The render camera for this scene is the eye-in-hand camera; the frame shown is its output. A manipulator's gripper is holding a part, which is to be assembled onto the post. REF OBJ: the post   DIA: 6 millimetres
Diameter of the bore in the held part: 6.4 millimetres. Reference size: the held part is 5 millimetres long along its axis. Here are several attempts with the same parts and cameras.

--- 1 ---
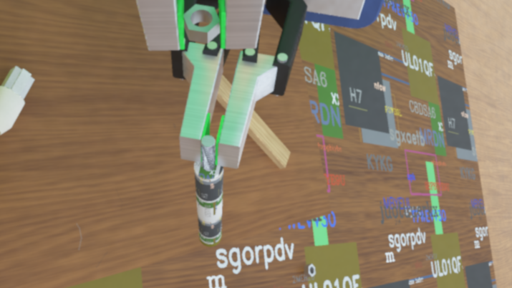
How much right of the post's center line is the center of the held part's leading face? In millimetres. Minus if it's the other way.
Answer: -1.2
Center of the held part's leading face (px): [201, 30]
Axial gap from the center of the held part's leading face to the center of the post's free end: 66.9 mm

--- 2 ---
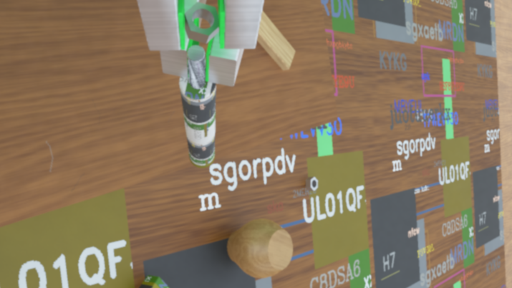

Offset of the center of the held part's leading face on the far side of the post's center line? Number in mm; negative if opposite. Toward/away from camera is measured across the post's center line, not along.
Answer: 2.0

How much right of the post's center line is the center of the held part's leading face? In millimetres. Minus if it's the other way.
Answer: 1.7
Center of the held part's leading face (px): [200, 27]
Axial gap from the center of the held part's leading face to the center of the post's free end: 12.4 mm

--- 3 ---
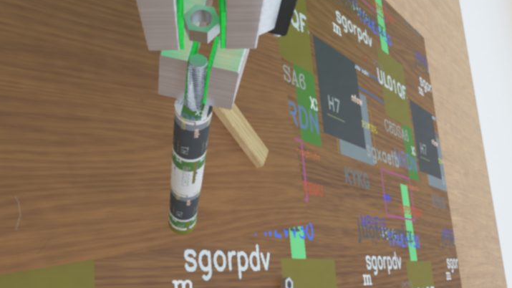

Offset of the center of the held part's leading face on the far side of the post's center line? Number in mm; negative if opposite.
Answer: 3.4

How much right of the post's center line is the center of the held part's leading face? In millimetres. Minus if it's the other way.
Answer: 0.1
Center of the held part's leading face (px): [201, 30]
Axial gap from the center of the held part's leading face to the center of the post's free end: 9.6 mm

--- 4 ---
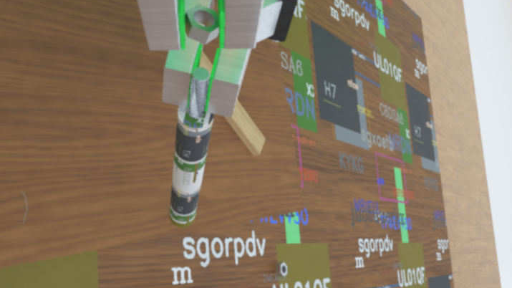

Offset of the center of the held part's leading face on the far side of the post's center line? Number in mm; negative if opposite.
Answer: 1.5

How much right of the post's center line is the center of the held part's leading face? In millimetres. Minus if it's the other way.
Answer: -2.2
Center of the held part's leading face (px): [199, 30]
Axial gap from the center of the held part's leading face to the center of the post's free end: 18.1 mm

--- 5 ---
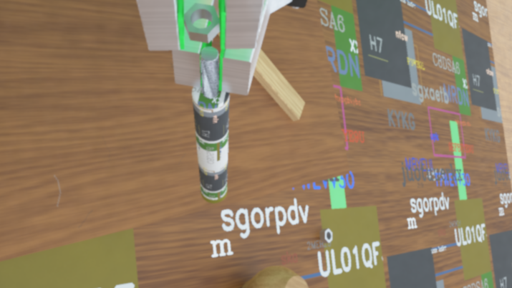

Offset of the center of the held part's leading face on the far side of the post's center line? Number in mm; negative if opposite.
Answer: 2.5

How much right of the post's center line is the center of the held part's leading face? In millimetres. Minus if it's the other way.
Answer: -1.8
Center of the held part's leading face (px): [202, 28]
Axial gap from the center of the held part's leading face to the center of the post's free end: 9.3 mm

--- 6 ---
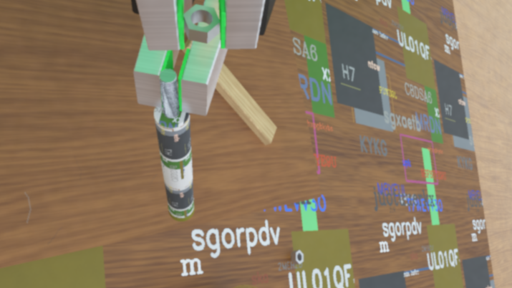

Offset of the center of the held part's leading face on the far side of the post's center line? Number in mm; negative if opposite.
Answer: 0.1

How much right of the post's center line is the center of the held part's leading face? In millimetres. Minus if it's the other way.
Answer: 11.3
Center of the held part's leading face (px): [201, 30]
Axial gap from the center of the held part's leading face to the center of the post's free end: 21.5 mm
